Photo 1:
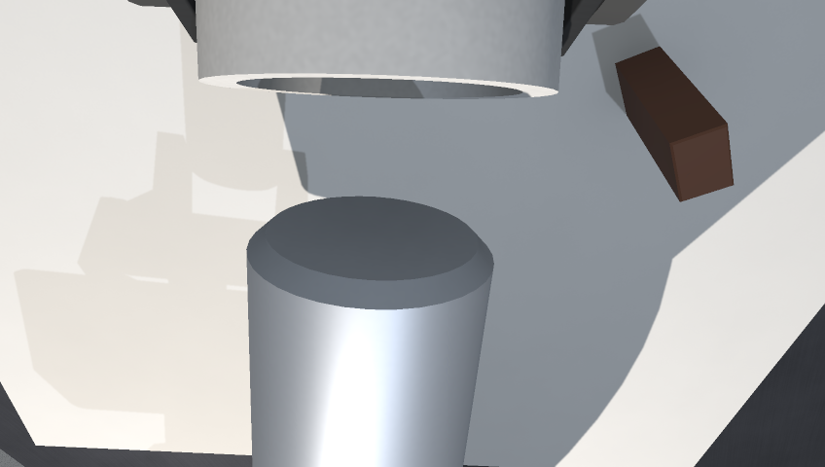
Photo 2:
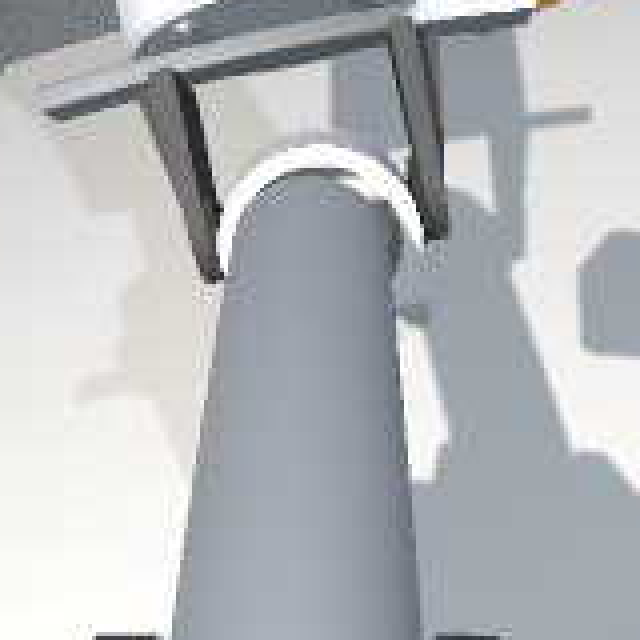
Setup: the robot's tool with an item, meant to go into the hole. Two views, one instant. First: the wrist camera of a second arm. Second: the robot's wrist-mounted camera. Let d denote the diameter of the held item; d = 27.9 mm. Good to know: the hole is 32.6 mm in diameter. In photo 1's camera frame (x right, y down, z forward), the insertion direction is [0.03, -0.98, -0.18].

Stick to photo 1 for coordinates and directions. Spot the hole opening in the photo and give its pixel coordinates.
[382, 89]
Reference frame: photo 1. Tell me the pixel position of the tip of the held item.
[373, 231]
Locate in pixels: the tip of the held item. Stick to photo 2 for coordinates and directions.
[310, 240]
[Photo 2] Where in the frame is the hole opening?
[320, 244]
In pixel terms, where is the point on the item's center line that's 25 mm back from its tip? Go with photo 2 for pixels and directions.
[307, 307]
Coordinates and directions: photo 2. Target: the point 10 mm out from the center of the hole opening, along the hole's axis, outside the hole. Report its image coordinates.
[319, 256]
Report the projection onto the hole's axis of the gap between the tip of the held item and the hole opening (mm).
16.0
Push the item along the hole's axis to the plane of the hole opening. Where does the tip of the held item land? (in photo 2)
[311, 221]
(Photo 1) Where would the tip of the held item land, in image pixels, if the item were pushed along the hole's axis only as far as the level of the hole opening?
[376, 86]
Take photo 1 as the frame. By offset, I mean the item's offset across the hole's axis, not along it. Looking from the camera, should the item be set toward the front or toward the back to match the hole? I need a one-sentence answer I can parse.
It should be set toward the back.
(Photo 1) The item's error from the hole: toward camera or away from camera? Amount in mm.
Toward camera, 4.9 mm.
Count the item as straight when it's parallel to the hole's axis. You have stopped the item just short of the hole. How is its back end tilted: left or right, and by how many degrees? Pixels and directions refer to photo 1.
Left, 3°
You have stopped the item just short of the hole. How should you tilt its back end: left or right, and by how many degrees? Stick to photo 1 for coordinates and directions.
Right, 3°
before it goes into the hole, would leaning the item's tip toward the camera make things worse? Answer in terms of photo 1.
yes
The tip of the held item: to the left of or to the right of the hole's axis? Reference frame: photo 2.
left
